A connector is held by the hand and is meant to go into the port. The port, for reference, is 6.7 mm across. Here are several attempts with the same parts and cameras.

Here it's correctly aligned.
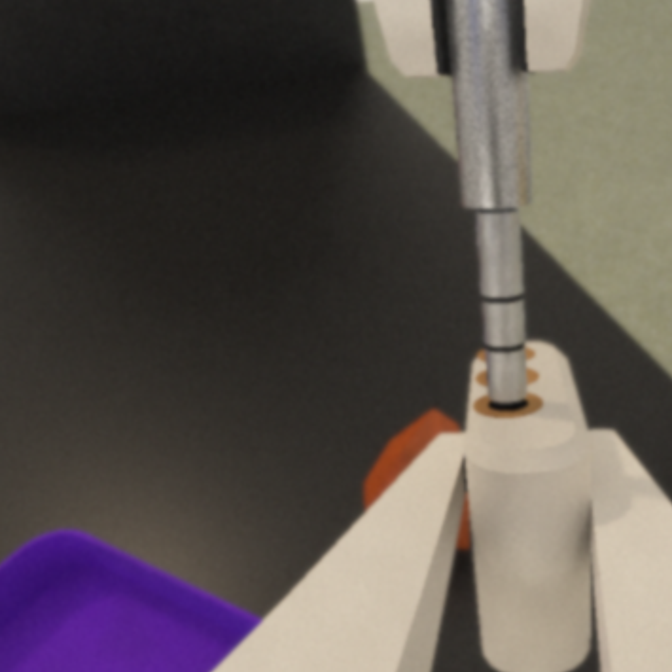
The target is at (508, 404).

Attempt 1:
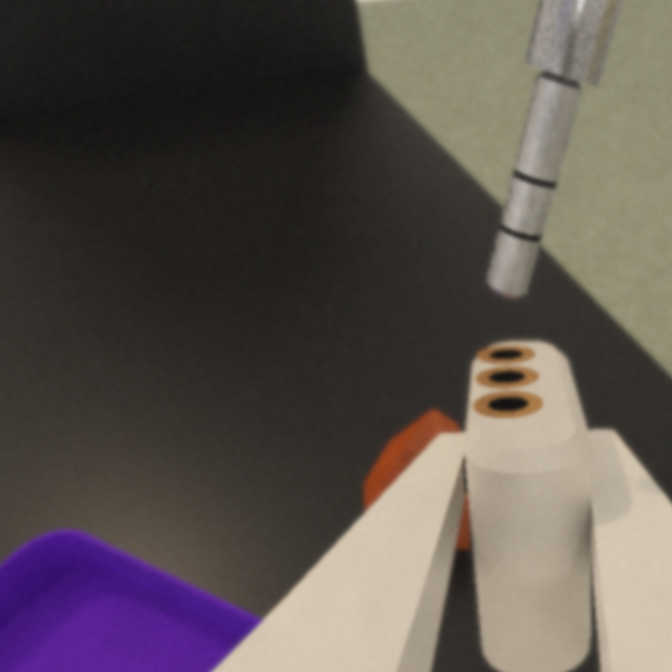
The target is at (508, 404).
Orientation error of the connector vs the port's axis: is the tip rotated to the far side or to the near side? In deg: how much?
Far side, 5°

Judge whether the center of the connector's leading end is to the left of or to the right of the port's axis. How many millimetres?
Right, 0.5 mm

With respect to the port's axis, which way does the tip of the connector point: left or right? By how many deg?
Left, 17°
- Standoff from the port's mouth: 17.8 mm

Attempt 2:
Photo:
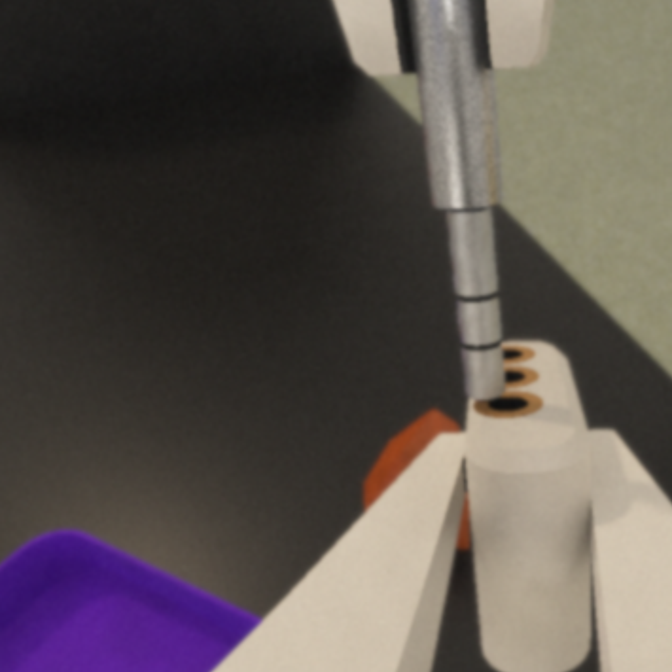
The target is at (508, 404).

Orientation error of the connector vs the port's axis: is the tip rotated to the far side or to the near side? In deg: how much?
Far side, 2°

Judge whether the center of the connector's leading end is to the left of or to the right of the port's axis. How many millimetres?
Left, 3.5 mm

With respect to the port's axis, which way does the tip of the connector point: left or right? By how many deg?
Right, 1°
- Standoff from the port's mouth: 1.1 mm

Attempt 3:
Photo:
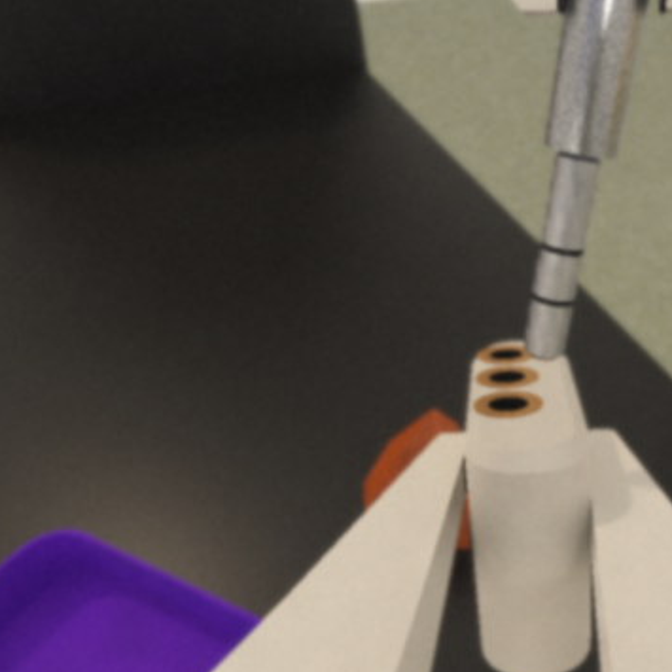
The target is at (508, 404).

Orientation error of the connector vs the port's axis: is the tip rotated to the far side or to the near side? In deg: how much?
Far side, 3°

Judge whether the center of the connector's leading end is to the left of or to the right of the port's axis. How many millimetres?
Right, 5.8 mm

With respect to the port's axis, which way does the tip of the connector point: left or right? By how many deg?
Left, 11°
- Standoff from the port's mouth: 7.8 mm

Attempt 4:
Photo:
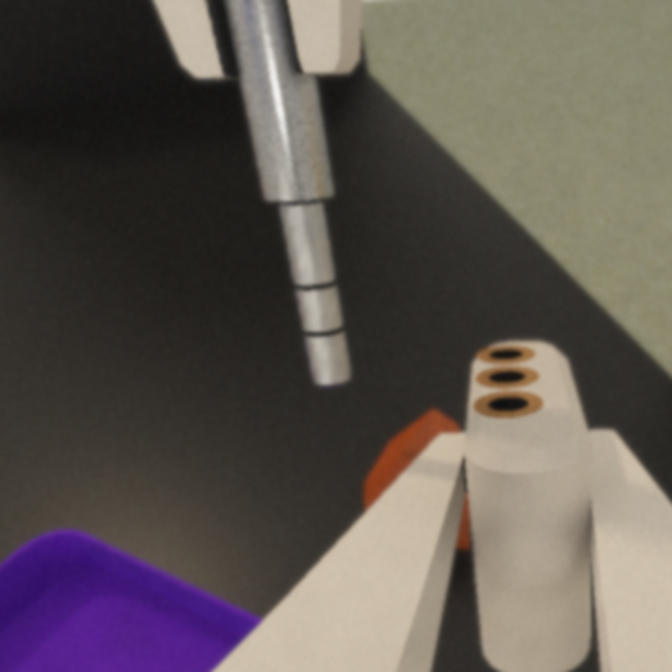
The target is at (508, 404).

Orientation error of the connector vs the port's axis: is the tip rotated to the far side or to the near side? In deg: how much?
0°

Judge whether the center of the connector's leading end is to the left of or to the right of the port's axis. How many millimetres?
Left, 28.2 mm

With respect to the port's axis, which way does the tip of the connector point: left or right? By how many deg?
0°
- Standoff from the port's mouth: 1.7 mm

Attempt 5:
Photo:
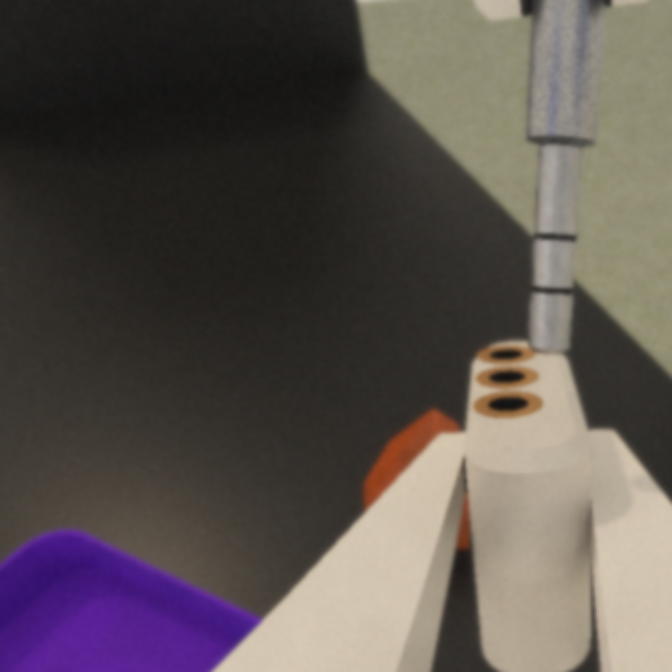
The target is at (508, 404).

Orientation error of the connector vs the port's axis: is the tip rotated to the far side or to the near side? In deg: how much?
Near side, 10°

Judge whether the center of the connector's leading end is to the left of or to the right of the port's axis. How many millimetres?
Right, 6.7 mm

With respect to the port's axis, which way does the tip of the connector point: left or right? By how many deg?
Left, 5°
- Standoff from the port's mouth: 8.9 mm

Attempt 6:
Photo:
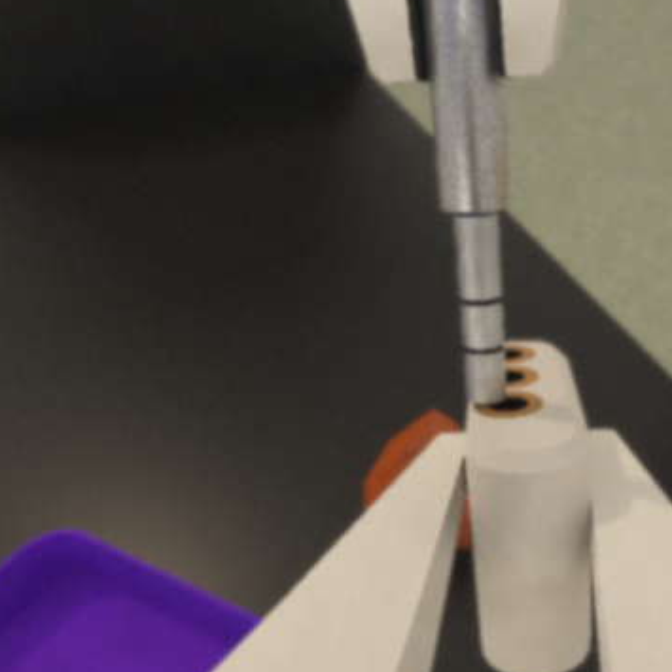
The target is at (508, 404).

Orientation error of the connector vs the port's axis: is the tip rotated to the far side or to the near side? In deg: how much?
0°

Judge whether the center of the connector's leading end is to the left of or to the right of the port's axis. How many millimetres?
Left, 3.4 mm

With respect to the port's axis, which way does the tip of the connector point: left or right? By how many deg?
Left, 1°
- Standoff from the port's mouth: 0.2 mm

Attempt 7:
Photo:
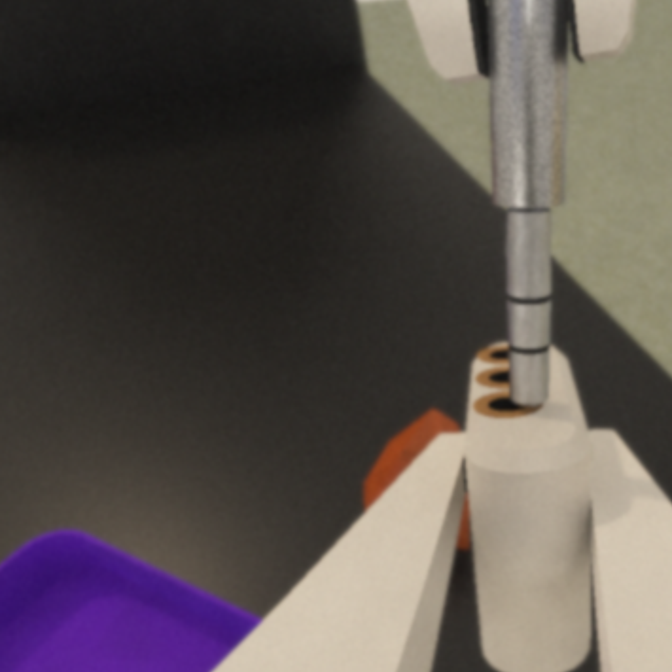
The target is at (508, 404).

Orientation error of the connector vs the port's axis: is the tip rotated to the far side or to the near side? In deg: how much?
Far side, 1°

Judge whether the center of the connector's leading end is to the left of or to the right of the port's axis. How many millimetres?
Right, 3.4 mm

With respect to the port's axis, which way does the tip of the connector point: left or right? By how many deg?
Left, 2°
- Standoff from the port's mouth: 1.0 mm
